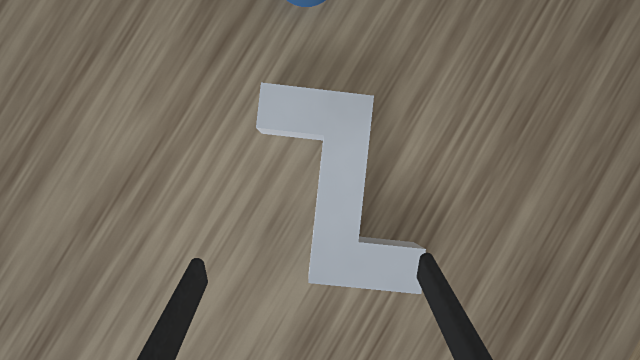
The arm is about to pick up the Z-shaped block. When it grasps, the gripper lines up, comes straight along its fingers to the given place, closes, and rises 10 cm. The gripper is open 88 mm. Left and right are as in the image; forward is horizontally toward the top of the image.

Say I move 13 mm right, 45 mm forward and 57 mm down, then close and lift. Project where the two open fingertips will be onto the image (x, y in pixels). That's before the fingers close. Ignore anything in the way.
[260, 169] and [405, 167]

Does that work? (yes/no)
yes

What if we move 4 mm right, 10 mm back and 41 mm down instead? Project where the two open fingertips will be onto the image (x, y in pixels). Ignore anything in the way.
[240, 268] and [399, 265]

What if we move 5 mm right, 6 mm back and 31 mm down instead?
[236, 265] and [406, 261]

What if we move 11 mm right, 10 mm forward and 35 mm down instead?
[249, 234] and [414, 230]

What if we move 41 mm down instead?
[232, 250] and [391, 246]
